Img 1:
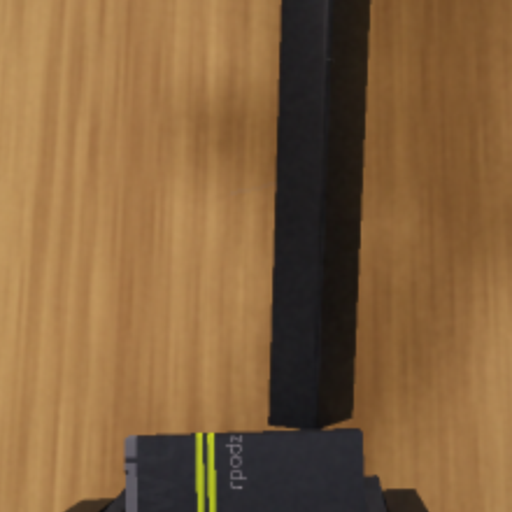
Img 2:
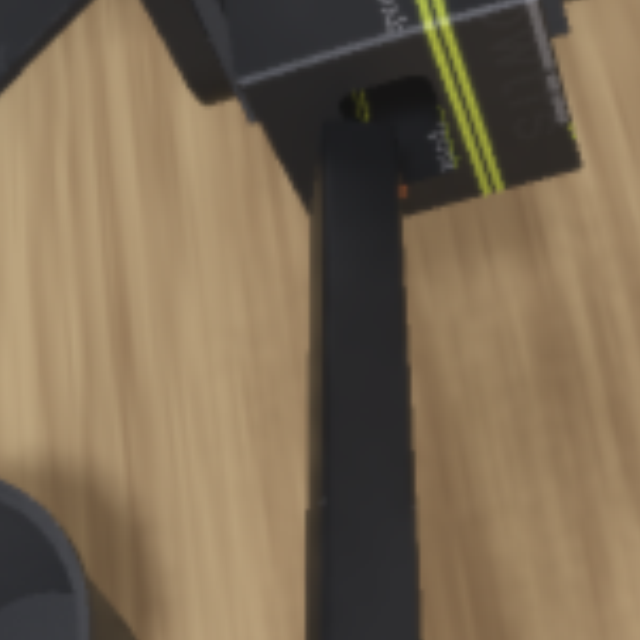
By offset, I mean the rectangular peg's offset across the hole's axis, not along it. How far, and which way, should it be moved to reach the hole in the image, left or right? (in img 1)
6.2 mm left

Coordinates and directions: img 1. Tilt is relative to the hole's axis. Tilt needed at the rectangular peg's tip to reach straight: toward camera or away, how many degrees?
Toward, 12°

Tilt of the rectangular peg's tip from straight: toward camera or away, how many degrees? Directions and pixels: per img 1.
Away, 12°

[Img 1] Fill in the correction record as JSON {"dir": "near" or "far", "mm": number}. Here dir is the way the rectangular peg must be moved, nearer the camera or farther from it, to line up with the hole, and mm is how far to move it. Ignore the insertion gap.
{"dir": "near", "mm": 1.8}

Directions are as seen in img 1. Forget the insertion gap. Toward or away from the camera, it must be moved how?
Toward the camera

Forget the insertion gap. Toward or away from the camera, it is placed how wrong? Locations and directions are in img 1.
Too far away from the camera

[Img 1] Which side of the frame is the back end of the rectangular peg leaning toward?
Right

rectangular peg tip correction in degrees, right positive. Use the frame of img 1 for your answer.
4
